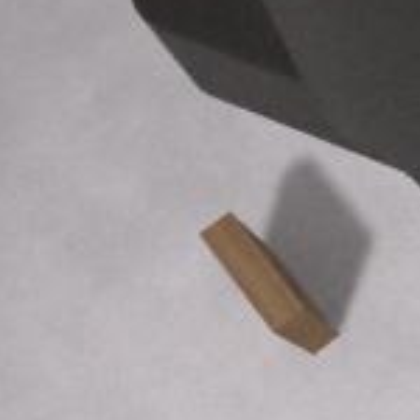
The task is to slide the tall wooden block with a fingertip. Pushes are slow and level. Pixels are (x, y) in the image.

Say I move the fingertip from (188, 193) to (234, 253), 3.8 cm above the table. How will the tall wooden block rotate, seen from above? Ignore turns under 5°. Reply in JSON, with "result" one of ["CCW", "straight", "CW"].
{"result": "straight"}
